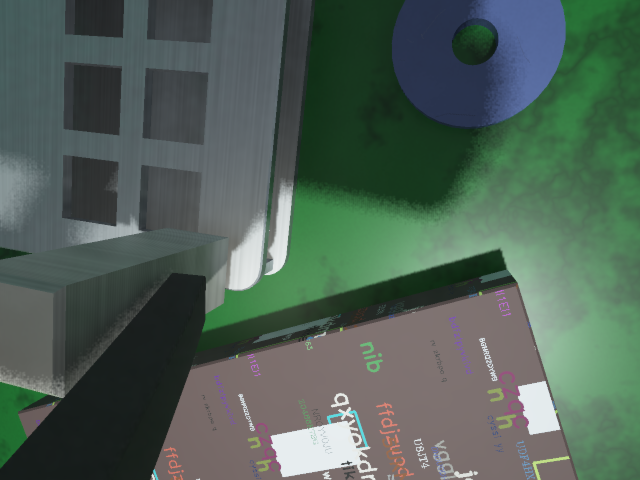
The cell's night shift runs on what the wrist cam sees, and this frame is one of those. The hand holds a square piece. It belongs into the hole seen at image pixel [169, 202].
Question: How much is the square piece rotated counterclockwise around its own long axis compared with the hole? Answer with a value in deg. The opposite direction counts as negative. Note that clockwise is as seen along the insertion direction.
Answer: 0
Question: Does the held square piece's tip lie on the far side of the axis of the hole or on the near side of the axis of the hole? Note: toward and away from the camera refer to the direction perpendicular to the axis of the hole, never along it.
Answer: Near side
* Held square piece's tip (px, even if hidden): (197,264)
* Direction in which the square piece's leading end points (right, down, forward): [0.23, -0.14, 0.96]
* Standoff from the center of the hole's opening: 3.9 mm
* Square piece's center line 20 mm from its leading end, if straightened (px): (144,284)
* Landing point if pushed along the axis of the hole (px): (206,261)
